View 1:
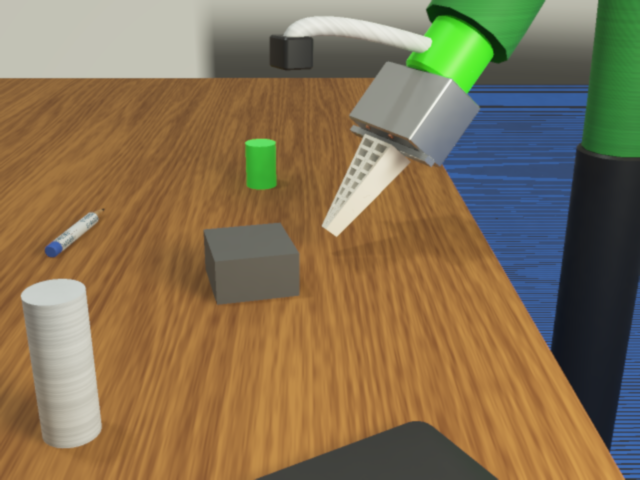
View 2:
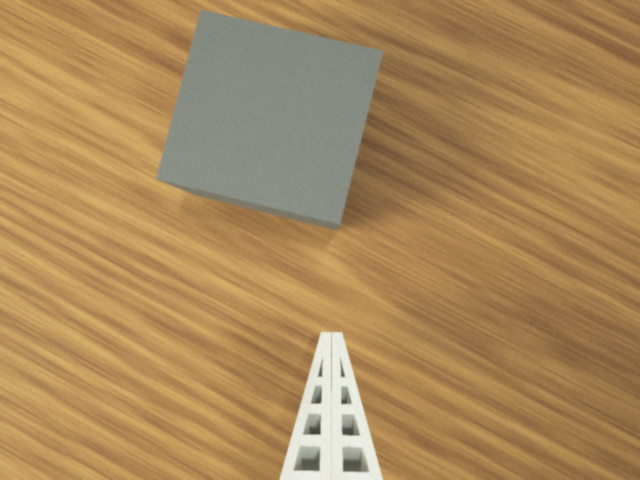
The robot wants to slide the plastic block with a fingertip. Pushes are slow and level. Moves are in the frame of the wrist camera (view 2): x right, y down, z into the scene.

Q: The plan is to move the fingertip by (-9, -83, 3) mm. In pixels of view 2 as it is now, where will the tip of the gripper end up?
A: (307, 123)

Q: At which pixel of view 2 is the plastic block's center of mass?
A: (276, 131)

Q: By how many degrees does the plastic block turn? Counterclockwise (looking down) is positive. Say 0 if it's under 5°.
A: 31
